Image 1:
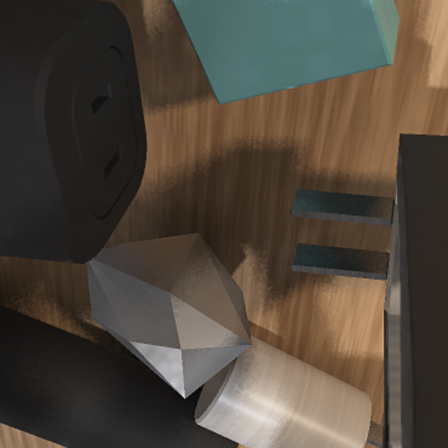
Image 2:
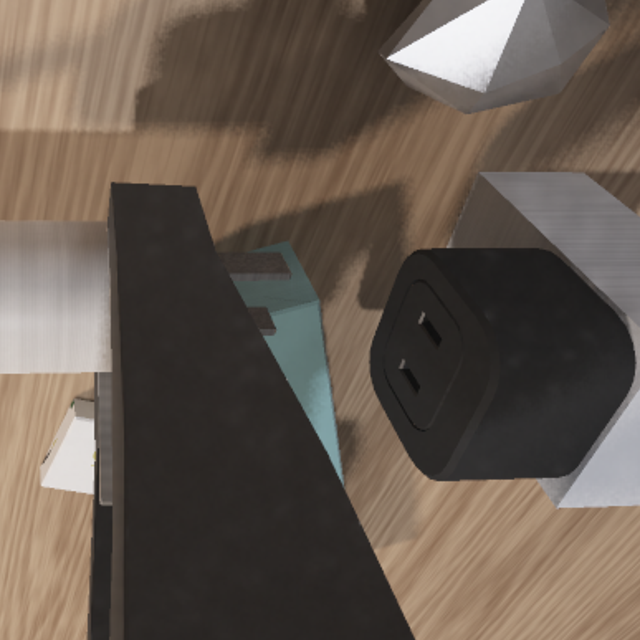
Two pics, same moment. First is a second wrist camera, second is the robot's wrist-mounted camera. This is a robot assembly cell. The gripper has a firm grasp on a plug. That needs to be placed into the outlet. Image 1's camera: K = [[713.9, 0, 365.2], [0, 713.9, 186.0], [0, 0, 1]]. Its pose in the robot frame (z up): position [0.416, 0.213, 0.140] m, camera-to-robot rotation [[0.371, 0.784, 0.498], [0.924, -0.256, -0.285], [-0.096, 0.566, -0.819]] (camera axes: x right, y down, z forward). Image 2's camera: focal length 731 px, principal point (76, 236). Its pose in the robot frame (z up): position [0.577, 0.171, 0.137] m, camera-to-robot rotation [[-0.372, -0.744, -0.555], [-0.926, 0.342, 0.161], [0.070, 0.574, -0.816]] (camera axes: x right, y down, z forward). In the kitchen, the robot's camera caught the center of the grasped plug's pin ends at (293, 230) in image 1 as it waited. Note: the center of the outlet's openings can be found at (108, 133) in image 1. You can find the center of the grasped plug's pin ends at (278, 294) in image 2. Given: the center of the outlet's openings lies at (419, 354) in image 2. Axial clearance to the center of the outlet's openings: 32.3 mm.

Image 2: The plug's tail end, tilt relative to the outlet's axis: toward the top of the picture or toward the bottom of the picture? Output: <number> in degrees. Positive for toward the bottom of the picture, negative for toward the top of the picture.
0
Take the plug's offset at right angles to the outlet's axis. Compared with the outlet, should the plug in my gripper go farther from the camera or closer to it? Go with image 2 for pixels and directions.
It should go farther from the camera.
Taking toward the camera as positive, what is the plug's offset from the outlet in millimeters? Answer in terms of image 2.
11.8 mm
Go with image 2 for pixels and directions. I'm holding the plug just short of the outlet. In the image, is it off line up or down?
up
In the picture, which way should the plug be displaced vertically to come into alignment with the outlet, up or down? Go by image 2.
Down
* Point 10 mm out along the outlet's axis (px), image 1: (165, 138)
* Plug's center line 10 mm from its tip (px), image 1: (347, 235)
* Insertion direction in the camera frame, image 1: [-0.99, -0.10, 0.05]
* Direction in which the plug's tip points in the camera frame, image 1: [-0.99, -0.10, 0.05]
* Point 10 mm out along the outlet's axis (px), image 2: (370, 355)
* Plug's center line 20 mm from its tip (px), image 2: (169, 294)
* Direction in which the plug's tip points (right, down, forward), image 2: [1.00, 0.00, 0.09]
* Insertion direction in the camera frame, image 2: [1.00, 0.00, 0.09]
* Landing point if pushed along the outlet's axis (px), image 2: (450, 292)
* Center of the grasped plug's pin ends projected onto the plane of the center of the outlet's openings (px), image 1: (120, 213)
